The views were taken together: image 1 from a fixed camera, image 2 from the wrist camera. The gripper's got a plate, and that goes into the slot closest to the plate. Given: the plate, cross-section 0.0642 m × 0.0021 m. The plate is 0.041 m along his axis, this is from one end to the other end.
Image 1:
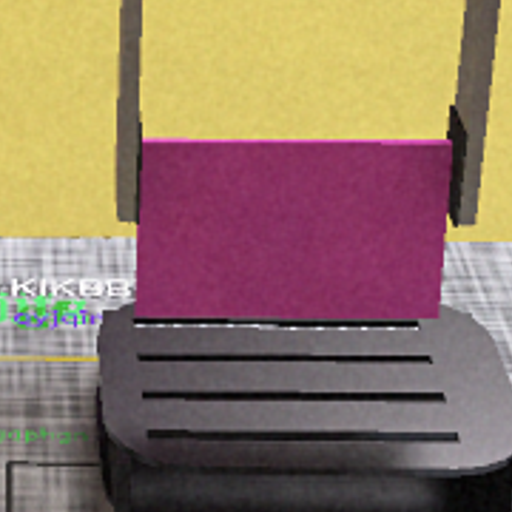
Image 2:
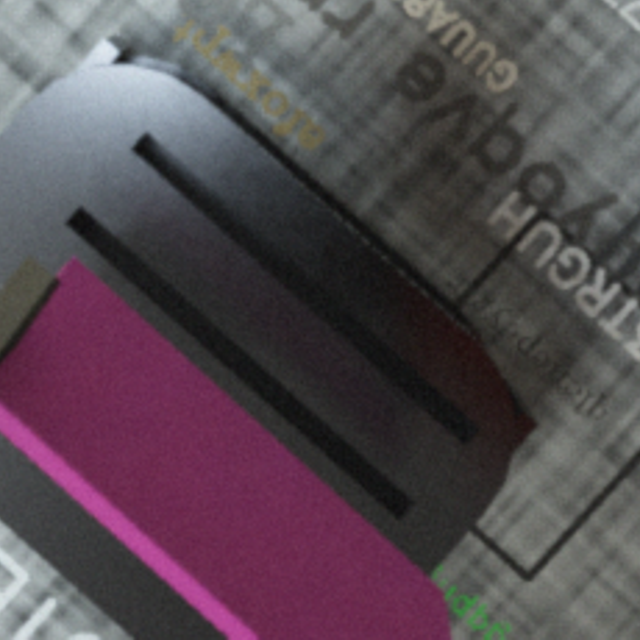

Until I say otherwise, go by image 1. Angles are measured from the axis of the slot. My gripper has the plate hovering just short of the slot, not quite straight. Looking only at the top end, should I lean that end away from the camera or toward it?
Toward the camera.

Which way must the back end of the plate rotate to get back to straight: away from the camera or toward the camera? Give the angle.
Toward the camera, 4°

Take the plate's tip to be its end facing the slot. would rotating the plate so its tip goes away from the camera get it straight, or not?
yes

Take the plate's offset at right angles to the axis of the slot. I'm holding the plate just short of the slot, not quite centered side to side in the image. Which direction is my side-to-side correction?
Rightward.

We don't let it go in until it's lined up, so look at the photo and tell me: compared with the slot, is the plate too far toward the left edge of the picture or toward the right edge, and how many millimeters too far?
Toward the left edge, 2.7 mm

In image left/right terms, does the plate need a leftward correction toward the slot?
No

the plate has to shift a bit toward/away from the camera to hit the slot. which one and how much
away, 0.9 mm
